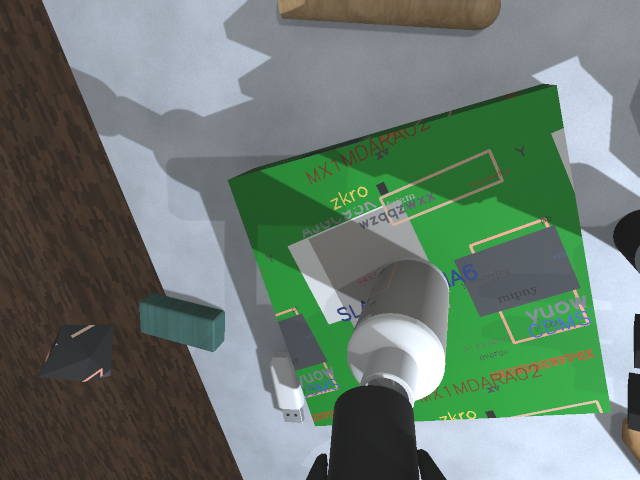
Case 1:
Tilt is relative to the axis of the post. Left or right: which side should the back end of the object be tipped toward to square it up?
Left

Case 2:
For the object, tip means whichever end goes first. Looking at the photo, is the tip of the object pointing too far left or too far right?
It's pointing too far left.

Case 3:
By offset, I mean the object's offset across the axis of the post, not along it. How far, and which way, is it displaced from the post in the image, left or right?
2.4 mm left

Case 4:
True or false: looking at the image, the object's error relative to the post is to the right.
False

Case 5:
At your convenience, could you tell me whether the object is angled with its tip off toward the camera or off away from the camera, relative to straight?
Toward

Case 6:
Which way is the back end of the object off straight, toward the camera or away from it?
Away from the camera, by 10°.

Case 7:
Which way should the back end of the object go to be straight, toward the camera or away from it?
Toward the camera, by 10°.

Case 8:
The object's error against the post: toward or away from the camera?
Away

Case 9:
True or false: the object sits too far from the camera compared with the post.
True
